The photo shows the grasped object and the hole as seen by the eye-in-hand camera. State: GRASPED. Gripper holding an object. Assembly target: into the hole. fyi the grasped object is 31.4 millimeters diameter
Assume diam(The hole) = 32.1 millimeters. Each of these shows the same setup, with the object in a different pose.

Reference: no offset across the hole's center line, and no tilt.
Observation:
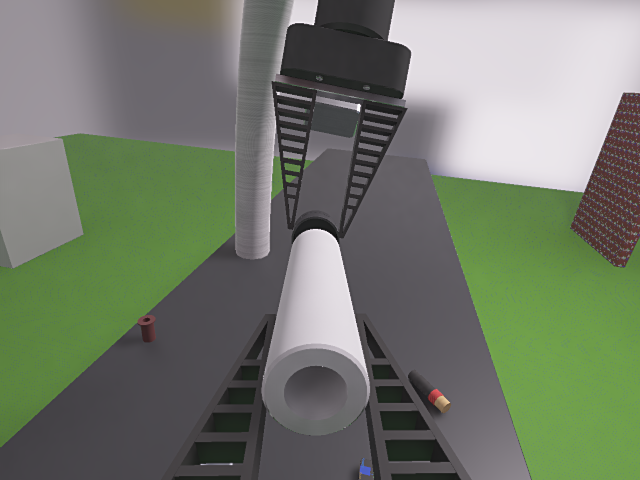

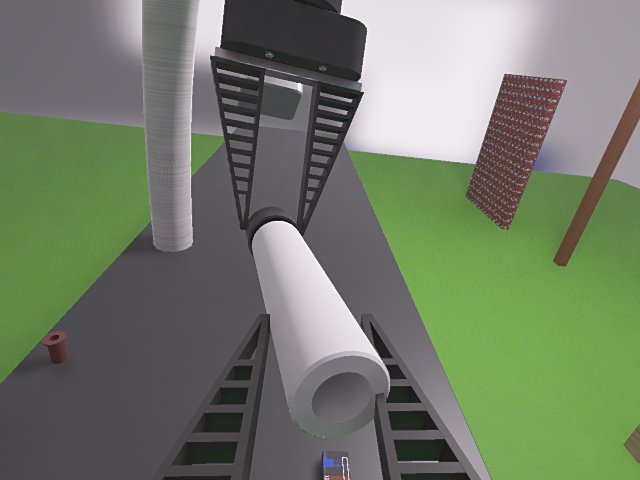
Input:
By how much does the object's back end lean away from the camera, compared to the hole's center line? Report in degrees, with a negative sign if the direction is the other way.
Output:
0

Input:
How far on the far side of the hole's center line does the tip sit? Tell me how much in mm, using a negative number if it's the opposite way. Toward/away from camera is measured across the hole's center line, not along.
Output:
0
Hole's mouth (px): [275, 241]
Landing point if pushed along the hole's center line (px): [275, 241]
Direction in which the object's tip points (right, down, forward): [-0.25, -0.33, 0.91]
